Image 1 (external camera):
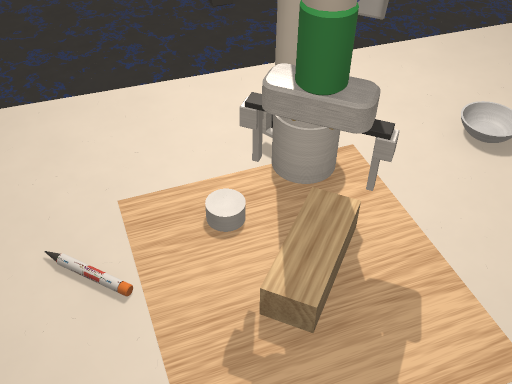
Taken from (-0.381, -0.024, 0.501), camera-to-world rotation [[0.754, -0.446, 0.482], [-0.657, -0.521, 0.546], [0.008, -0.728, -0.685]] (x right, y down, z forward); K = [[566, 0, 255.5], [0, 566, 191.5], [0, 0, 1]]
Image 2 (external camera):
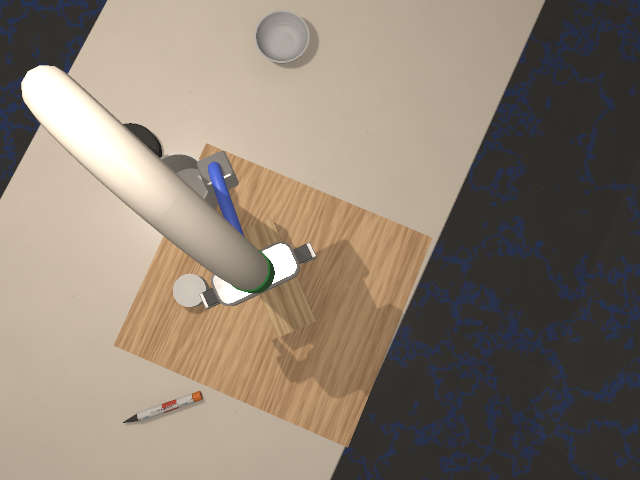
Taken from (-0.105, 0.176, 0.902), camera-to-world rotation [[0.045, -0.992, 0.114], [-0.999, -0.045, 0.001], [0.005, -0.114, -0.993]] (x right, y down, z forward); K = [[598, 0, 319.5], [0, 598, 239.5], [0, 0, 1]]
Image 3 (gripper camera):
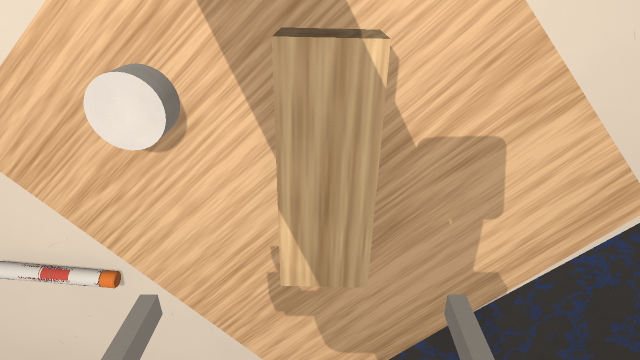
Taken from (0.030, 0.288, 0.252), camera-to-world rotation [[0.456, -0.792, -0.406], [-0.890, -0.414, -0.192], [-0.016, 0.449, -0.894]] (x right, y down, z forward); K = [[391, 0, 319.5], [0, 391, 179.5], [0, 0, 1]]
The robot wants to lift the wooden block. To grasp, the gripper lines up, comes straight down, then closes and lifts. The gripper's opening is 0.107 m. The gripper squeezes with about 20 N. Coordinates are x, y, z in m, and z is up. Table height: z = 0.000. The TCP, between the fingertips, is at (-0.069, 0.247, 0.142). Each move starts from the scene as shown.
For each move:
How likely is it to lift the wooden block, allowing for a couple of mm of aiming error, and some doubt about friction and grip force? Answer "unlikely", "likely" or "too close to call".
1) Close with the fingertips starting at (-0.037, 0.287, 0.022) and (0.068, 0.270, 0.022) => unlikely
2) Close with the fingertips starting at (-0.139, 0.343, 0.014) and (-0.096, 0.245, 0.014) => unlikely
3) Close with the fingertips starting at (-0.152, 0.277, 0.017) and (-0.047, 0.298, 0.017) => unlikely
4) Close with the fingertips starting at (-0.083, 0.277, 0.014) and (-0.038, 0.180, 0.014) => likely
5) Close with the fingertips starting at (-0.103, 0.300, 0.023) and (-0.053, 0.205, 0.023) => likely
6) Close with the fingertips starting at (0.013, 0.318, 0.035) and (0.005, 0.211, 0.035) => unlikely
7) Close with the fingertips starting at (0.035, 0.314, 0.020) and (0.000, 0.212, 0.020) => unlikely
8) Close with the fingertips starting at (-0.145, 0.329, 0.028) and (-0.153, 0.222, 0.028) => unlikely
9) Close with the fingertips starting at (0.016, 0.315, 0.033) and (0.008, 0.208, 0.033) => unlikely
